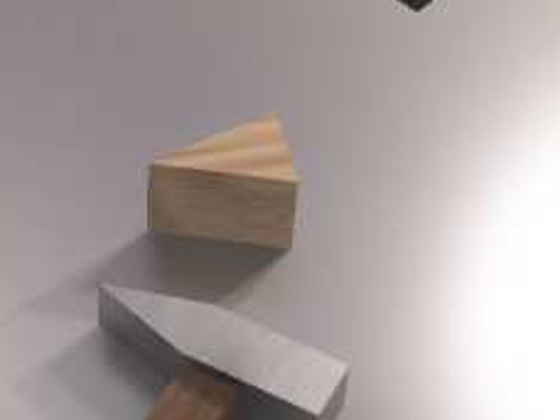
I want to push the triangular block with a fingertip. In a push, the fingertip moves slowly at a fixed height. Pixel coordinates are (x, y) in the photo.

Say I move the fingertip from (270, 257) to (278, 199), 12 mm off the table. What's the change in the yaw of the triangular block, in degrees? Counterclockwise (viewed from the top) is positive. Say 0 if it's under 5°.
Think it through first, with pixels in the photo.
In the photo, it goes mostly up.
The center of mass is at (238, 185). Projected to the push's height, it's at (237, 200).
The push's line passes right of the center of mass.
Pushing up, right of the center of mass, turns it counterclockwise.
Answer: 48
